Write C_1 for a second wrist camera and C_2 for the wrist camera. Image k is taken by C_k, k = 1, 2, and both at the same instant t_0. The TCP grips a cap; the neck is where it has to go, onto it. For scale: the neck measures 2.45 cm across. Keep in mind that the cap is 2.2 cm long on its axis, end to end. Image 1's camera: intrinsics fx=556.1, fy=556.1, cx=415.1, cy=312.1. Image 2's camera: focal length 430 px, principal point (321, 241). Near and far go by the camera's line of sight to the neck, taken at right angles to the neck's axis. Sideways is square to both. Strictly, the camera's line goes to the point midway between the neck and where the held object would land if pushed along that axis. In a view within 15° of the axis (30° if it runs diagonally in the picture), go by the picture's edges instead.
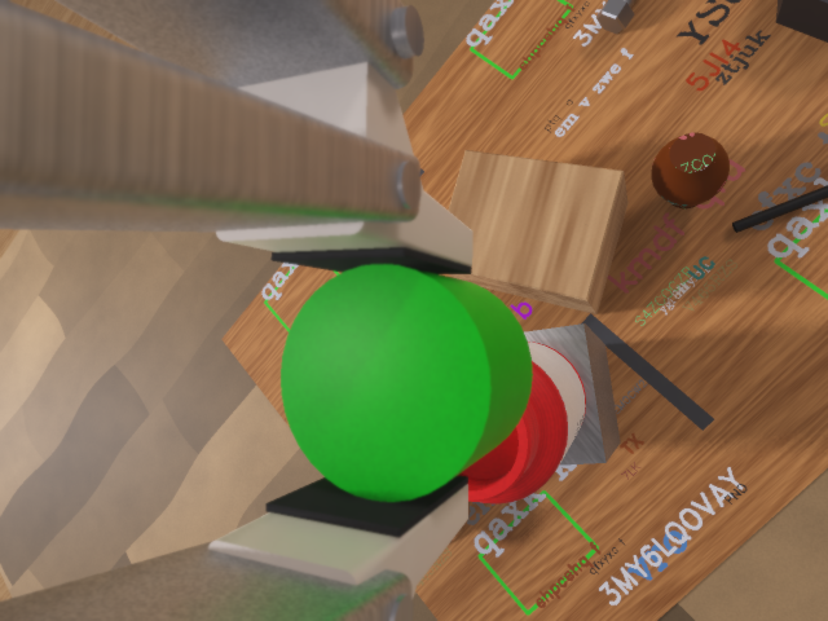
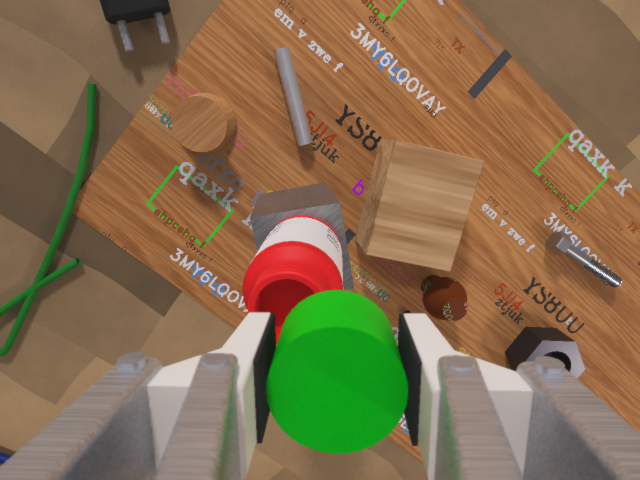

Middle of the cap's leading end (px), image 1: (441, 369)
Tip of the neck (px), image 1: (466, 438)
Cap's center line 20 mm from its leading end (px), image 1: (385, 380)
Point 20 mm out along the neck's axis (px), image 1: (430, 462)
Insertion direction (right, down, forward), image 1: [0.38, 0.02, 0.93]
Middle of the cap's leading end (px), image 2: (336, 343)
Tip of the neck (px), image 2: (287, 310)
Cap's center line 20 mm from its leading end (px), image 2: (336, 386)
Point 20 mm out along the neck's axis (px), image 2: (278, 342)
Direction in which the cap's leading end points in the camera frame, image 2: [0.03, -0.23, 0.97]
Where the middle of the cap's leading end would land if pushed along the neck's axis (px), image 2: (336, 313)
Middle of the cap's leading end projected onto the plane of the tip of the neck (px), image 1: (473, 361)
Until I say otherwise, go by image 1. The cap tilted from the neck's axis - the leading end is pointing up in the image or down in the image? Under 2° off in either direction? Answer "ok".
ok
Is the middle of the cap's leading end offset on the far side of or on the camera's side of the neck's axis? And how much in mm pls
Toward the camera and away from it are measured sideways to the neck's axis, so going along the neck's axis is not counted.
Camera's side, 8 mm
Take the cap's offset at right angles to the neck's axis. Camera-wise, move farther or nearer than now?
Farther
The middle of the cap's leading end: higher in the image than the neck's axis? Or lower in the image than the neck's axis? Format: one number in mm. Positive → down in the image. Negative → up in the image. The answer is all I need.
-13
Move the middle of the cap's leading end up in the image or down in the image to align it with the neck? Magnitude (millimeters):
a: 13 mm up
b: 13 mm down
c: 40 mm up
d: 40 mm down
b
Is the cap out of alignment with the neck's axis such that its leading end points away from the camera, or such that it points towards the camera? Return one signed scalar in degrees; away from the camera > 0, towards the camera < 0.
-1.8
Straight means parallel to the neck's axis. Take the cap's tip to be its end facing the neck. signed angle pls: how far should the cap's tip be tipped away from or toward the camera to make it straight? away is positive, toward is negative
+1.8°
